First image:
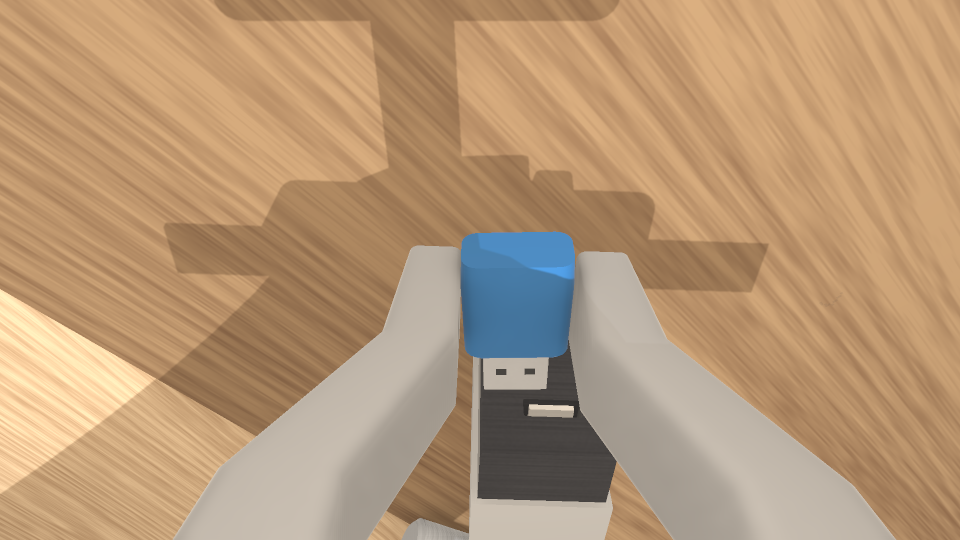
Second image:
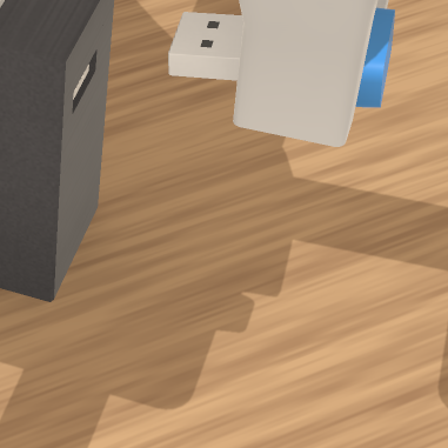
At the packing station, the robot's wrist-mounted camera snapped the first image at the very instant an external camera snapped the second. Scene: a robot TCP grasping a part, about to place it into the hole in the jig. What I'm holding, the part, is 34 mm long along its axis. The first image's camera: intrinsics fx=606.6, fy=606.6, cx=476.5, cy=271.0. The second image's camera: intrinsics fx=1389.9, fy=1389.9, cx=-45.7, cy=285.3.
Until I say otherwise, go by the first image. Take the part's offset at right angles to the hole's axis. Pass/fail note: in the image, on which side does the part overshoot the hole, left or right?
Left
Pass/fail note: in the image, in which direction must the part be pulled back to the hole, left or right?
Right
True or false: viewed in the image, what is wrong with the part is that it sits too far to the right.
False
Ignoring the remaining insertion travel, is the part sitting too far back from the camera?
No.
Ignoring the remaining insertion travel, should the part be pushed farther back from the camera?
Yes.
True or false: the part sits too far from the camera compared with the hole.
False
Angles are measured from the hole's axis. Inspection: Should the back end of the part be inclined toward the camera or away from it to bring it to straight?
The back end should be inclined 8° away from the camera.
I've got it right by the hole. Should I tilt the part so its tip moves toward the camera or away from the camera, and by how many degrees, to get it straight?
Tip toward the camera, 8°
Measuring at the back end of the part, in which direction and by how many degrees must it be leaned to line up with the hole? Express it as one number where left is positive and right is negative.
-2°
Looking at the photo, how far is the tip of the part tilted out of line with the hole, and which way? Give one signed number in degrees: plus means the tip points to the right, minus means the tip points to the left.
2°
